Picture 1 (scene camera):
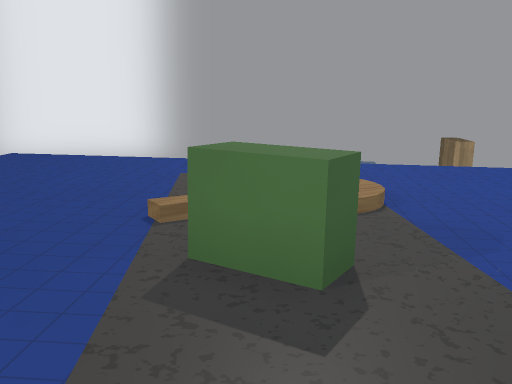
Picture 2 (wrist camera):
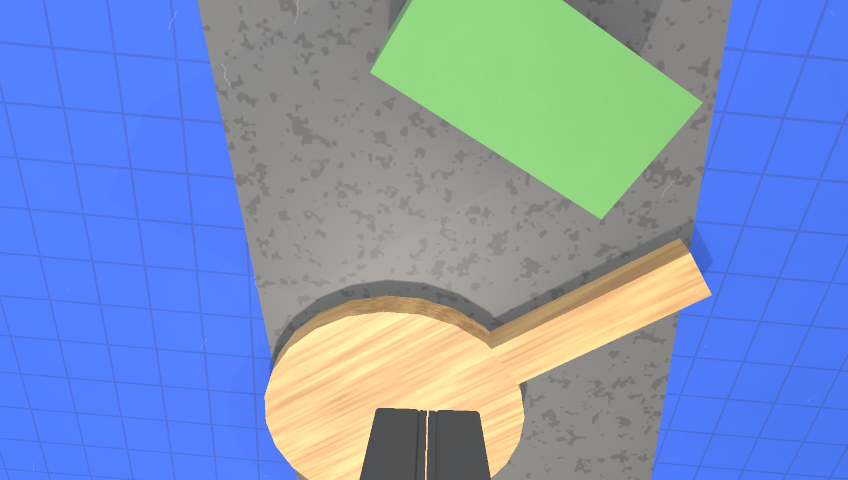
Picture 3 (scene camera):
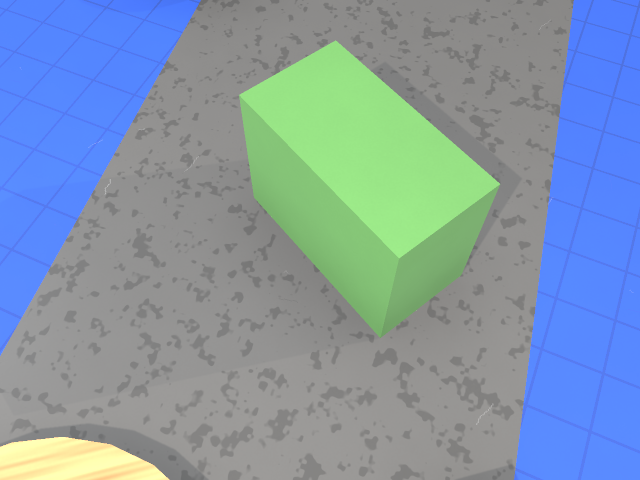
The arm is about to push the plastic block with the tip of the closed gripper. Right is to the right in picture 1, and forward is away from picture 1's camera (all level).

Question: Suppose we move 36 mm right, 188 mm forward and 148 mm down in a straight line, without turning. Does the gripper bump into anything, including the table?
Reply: No
